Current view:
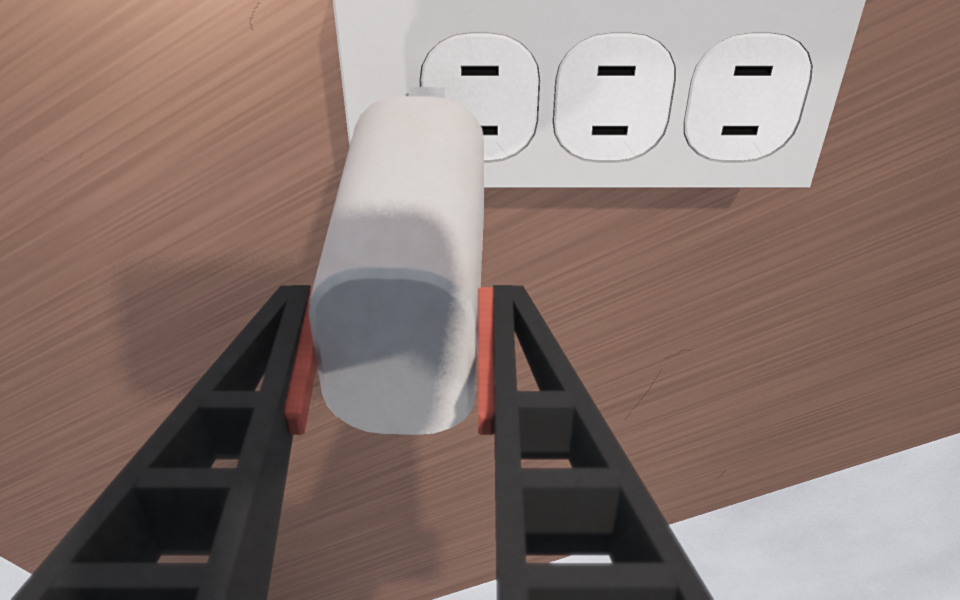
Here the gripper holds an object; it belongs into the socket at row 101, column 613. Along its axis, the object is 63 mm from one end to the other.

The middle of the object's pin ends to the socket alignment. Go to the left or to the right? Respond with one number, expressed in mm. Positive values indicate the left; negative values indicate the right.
-34.4

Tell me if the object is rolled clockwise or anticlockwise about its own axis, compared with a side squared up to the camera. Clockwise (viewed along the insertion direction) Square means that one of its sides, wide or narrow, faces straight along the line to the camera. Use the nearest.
Anticlockwise

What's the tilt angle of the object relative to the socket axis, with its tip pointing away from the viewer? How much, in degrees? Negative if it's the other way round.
2

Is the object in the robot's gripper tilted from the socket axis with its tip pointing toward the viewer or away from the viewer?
Away

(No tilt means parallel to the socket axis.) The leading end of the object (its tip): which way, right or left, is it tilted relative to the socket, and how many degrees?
Right, 2°

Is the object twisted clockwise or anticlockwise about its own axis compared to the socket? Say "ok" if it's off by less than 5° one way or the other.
ok
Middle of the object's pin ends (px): x=429, y=120
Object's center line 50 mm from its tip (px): x=403, y=297
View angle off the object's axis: 31°
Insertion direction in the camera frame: [0.00, -0.68, 0.73]
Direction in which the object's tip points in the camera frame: [0.03, -0.66, 0.75]

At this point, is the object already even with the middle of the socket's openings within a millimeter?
No
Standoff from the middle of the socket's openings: 3.6 mm
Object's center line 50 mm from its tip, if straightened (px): x=415, y=304
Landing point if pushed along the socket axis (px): x=429, y=110
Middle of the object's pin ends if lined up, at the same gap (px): x=615, y=111
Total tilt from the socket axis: 2°
